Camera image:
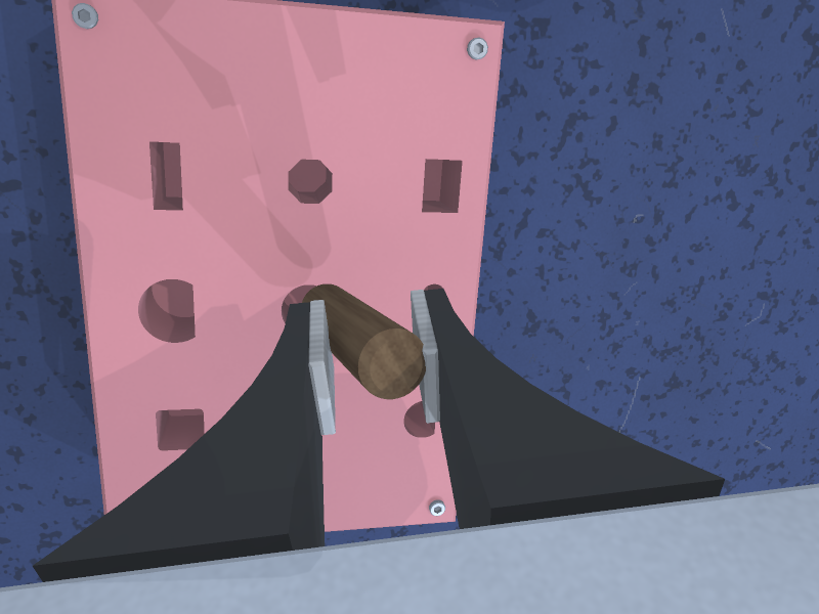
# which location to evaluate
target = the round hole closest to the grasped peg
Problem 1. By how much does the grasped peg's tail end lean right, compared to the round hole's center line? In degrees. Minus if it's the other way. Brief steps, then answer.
Tip at (324, 308)
30 mm back along its center line: (367, 343)
If it were straight, that would be at (339, 367)
The difference has a component of 32.3 px right
At about 6.29 px/mm, that's 32.3 / 6.29 = 5.1 mm
Its tail end leans asin(5.1 / 30) = 10° that way, so its tip points left
So: 10

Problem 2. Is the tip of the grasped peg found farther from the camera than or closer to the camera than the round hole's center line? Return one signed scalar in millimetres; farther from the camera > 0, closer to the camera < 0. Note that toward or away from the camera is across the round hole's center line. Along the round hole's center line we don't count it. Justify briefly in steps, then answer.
Tip at (324, 308), round hole at (308, 310)
Gap along the axis ≈ 7.0 mm
Pushed straight in, it lands at (322, 297)
Its miss has a component of 10.0 px closer to the camera
Scale that way ≈ 4.45 px/mm
Offset = 10.0 / 4.45 = 2.2 mm
So: -2.2

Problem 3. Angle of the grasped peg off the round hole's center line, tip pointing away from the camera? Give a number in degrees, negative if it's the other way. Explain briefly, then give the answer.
Tip at (324, 308)
30 mm back along its center line: (367, 343)
If it were straight, that would be at (339, 367)
The difference has a component of 16.8 px closer to the camera
At about 5.75 px/mm, that's 16.8 / 5.75 = 2.9 mm
Its tail end leans asin(2.9 / 30) = 6° that way, so its tip points farther from the camera
So: 6

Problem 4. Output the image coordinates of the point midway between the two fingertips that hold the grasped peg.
(370, 329)

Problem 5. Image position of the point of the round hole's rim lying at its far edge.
(313, 335)

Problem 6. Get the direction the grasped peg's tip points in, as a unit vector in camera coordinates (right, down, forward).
[-0.35, -0.18, 0.92]

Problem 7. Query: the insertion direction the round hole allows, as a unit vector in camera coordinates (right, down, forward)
[-0.20, -0.32, 0.93]

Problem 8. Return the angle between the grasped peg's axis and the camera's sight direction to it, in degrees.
17°

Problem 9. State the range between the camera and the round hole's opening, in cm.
13.8 cm

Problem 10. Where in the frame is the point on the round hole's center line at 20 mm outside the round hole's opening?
(314, 345)
